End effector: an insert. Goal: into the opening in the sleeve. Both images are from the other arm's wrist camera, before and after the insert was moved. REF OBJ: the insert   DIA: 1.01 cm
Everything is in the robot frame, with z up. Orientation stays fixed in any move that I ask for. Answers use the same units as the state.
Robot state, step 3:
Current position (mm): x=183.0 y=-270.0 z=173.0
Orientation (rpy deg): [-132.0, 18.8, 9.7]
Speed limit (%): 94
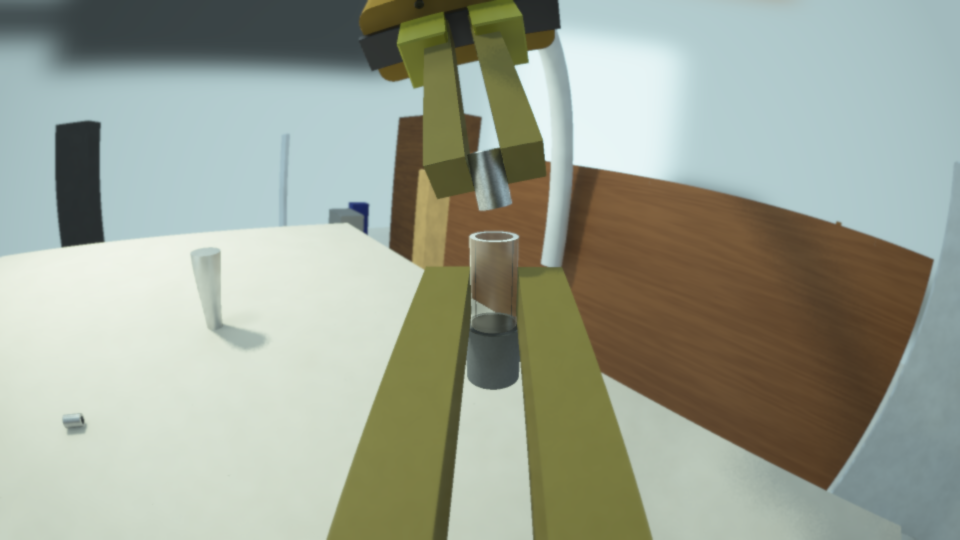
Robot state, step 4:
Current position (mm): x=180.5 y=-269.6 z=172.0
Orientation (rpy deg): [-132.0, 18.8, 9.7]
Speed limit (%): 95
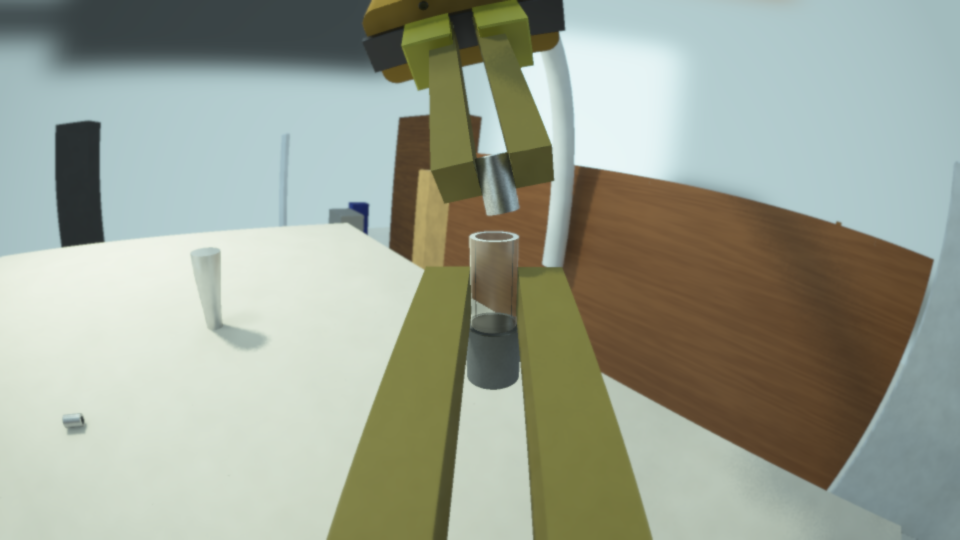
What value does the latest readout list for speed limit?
95%
